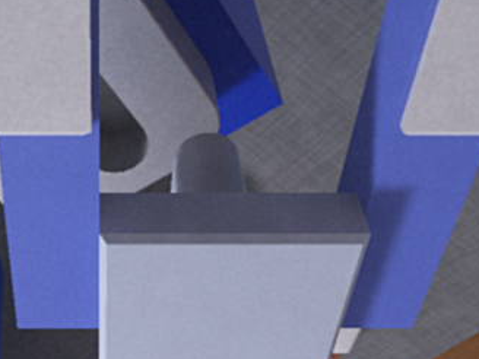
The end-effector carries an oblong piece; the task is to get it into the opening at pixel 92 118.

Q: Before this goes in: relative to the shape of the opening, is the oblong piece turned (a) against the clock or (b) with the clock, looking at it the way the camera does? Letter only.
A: b
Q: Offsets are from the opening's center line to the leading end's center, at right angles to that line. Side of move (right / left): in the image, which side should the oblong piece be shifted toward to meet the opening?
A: Left
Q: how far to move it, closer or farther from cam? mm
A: closer, 4.3 mm
